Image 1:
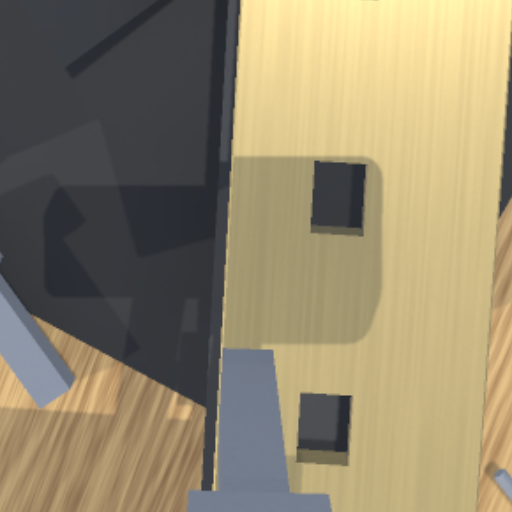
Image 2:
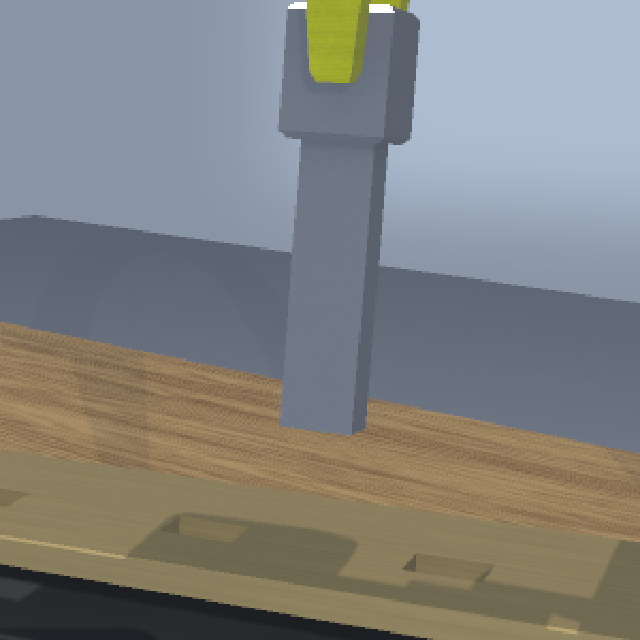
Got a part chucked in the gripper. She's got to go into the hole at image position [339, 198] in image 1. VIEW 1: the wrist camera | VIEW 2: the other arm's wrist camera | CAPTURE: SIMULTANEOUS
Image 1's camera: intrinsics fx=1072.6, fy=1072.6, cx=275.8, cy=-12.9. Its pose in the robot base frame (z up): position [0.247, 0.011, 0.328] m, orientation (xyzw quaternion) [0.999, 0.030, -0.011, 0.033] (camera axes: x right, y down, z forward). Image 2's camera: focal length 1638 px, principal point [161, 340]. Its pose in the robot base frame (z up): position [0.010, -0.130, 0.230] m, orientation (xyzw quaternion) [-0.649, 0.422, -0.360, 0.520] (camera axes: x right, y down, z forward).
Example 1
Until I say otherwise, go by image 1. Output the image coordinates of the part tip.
[245, 384]
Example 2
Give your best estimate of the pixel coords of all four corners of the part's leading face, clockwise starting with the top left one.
[222, 348], [273, 349], [268, 420], [218, 419]
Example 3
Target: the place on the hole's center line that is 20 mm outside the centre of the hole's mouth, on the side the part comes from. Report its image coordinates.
[343, 232]
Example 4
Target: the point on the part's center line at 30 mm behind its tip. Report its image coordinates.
[251, 491]
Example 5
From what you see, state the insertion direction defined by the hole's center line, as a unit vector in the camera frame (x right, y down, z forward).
[0.02, -0.07, 1.00]
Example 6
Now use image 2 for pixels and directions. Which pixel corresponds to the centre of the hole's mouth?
[204, 528]
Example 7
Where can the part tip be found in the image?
[322, 427]
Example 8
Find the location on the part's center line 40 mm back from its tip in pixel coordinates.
[343, 162]
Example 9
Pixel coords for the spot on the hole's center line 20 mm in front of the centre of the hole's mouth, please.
[208, 412]
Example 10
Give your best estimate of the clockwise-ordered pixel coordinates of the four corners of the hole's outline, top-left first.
[158, 531], [179, 515], [250, 526], [231, 542]
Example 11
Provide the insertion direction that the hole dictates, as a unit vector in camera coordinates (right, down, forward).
[-0.03, 0.98, 0.20]
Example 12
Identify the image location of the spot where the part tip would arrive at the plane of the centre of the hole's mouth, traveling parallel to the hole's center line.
[315, 575]
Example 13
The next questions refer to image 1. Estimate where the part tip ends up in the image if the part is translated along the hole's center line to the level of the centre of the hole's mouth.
[252, 325]
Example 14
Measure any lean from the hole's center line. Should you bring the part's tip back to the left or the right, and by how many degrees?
The right, 4°
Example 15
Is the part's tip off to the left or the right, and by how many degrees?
The left, 4°
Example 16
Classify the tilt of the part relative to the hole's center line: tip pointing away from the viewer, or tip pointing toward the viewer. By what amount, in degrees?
toward, 1 degree
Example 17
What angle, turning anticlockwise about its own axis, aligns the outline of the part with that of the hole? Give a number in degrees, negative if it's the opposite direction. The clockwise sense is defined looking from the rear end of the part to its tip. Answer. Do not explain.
0
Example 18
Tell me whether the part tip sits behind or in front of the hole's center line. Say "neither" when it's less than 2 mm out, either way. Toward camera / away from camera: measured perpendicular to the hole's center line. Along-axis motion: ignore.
behind
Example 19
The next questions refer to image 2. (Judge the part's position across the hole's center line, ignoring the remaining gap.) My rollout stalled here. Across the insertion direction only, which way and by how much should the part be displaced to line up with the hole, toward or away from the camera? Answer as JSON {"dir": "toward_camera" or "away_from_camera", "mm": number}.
{"dir": "away_from_camera", "mm": 20.5}
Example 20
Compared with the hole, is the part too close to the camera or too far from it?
Too close
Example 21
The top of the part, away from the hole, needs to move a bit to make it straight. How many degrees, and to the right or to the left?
2° to the left
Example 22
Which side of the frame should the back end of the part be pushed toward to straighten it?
Left
